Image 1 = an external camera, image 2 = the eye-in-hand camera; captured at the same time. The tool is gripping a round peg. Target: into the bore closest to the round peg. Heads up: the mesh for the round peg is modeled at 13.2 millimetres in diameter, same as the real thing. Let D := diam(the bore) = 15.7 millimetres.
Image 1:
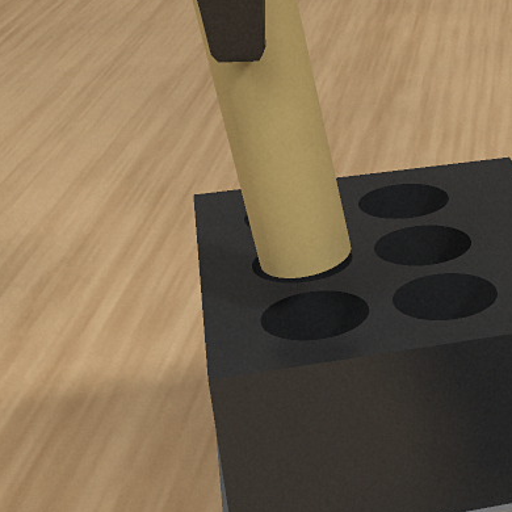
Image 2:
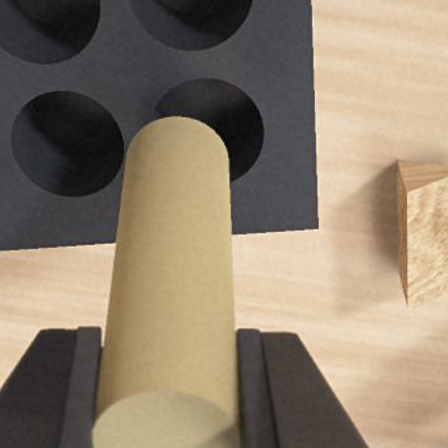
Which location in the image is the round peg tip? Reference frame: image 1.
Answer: [305, 255]
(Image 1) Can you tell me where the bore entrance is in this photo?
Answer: [315, 314]
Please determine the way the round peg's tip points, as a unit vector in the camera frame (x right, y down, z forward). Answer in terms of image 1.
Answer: [0.10, 0.87, 0.48]
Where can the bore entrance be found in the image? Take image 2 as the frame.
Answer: [206, 134]
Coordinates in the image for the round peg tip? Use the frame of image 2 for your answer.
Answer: [177, 163]
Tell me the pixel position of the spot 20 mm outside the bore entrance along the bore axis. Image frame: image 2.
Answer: [199, 203]
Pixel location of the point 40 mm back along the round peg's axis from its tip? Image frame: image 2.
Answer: [168, 380]
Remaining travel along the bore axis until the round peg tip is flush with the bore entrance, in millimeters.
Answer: 8.1 mm
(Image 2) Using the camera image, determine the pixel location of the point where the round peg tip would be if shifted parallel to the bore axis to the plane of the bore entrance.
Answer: [181, 137]
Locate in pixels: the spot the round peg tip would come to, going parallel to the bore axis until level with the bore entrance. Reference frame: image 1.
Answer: [311, 304]
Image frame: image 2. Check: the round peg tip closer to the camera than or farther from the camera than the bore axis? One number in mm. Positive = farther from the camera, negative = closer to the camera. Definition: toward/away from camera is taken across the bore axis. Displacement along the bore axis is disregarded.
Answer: 1.0
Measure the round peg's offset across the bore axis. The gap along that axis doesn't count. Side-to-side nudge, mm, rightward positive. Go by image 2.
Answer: 3.3 mm
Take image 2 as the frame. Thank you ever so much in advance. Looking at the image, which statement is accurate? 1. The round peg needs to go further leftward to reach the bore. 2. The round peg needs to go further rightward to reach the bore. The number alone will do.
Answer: 2
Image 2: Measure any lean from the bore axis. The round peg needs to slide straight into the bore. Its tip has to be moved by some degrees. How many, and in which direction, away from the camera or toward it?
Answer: 5 degrees, away from the camera.
